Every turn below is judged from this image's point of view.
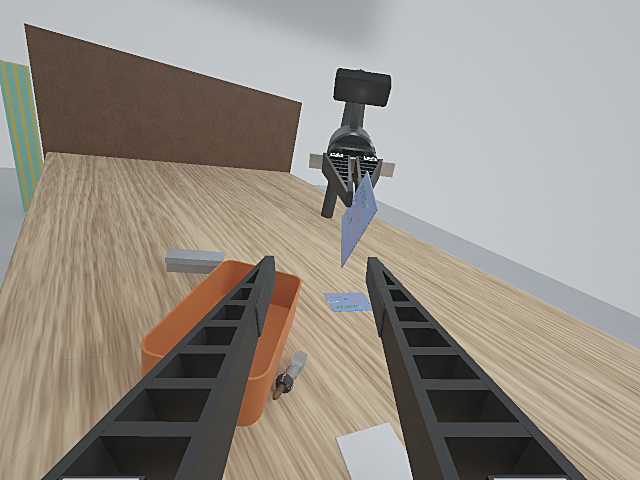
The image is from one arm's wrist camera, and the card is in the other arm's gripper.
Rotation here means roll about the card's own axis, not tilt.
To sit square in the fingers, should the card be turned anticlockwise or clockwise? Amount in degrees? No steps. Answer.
19° anticlockwise
